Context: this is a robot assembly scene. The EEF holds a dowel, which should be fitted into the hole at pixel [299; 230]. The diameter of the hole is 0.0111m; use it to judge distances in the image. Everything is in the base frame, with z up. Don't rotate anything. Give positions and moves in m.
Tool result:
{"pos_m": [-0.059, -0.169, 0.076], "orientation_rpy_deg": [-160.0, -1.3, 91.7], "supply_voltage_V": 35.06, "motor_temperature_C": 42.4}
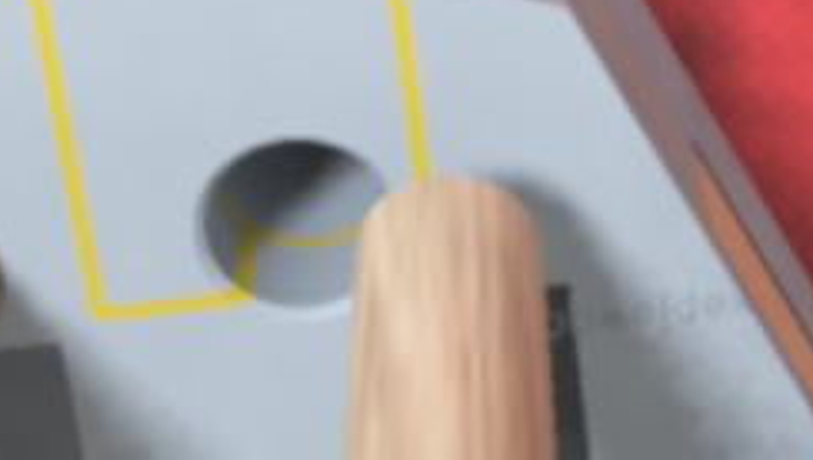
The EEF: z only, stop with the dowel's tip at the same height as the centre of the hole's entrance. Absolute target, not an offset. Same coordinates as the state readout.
[-0.059, -0.169, 0.070]

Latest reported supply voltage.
35.06 V
